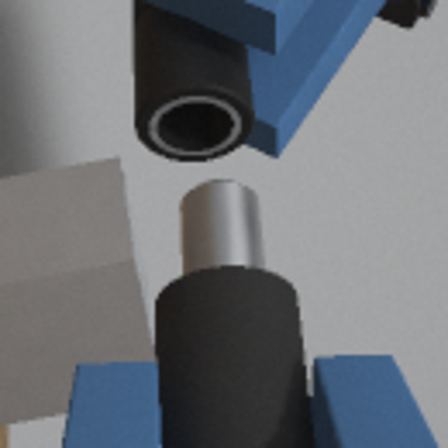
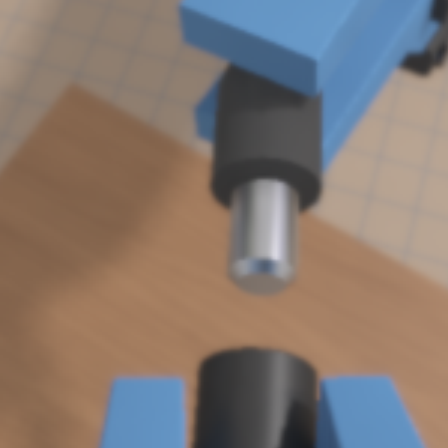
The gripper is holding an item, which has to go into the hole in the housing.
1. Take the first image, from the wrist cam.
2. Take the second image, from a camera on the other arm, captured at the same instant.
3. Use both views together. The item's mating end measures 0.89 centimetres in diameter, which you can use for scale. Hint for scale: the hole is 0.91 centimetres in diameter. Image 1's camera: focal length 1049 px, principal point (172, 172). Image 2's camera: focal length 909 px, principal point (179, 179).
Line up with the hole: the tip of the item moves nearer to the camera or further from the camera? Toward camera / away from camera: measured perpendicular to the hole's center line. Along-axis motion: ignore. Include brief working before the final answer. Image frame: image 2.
Image 2: tip at (261, 284), hole at (257, 369)
Image 1: tip at (218, 195), hole at (195, 127)
Let g be the gap along the axis, d the offset away from image 2's camera, and s the offset to the right in image 2
s ≈ 0.0 mm
In image 2 it looks 10.3 mm out along the axis: 0.93 g - 0.37 d = 10.3
In image 1 it looks 2.1 mm across the axis (right is positive): -1.0 d + 0.02 s = 2.1
Solving: g = 10.2 mm, d = -2.1 mm
Answer: Further
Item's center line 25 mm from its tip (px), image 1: (233, 402)
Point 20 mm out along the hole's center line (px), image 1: (204, 270)
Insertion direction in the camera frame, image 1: [-0.04, -0.79, 0.61]
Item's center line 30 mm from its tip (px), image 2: (269, 95)
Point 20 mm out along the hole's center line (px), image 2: (264, 225)
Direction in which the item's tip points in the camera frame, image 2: [-0.09, 0.83, -0.55]
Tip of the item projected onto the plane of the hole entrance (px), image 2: (257, 362)
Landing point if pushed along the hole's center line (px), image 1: (213, 126)
